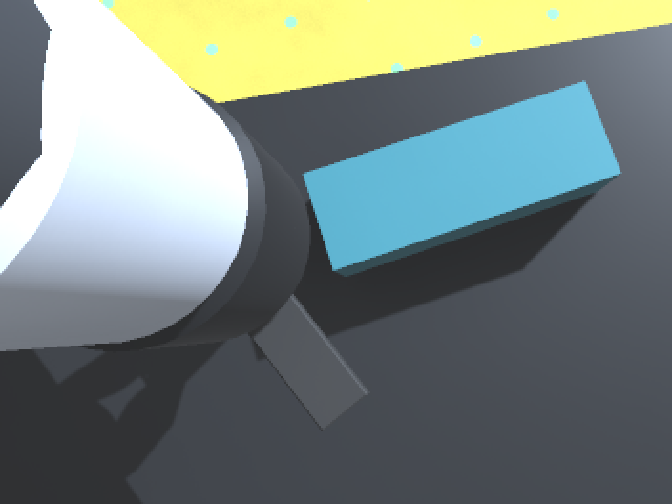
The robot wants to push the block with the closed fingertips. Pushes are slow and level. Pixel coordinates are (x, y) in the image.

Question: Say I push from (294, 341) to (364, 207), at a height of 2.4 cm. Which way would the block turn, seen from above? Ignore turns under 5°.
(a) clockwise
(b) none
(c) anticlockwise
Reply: a
